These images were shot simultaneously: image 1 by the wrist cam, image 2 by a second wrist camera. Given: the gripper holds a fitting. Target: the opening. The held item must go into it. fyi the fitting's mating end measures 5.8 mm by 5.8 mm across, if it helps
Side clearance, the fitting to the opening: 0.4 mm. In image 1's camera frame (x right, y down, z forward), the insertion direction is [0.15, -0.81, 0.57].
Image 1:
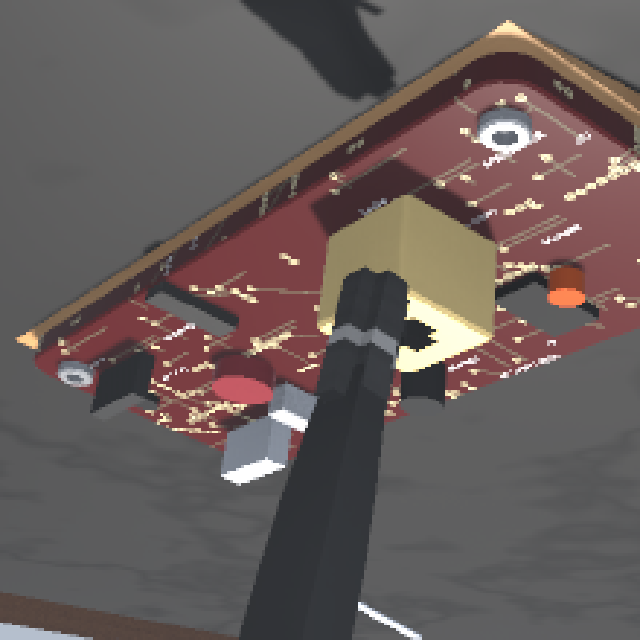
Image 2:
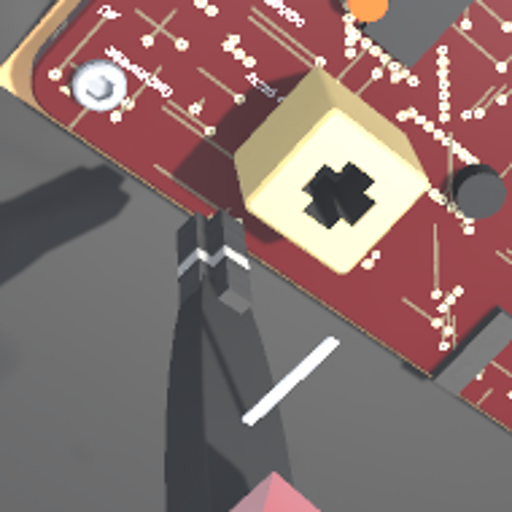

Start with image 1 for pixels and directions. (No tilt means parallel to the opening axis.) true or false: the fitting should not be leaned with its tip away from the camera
true
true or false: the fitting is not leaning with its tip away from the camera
false
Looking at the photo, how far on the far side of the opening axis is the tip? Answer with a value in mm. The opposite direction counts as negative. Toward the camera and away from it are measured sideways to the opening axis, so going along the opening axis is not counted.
-12
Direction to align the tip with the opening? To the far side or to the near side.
far side
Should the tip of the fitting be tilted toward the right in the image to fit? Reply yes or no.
no
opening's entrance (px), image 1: (403, 334)
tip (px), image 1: (378, 284)
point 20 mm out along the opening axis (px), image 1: (385, 531)
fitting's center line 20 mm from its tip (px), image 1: (330, 486)
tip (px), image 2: (210, 234)
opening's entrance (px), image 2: (339, 195)
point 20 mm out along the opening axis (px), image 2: (378, 304)
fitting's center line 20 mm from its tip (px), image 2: (221, 374)
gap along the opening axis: 2 mm
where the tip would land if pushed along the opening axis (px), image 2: (209, 226)
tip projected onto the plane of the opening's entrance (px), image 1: (380, 269)
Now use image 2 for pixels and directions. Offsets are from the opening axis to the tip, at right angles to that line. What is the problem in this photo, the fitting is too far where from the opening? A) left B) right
A
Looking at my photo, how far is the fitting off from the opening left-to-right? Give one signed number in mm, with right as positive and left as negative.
-12 mm
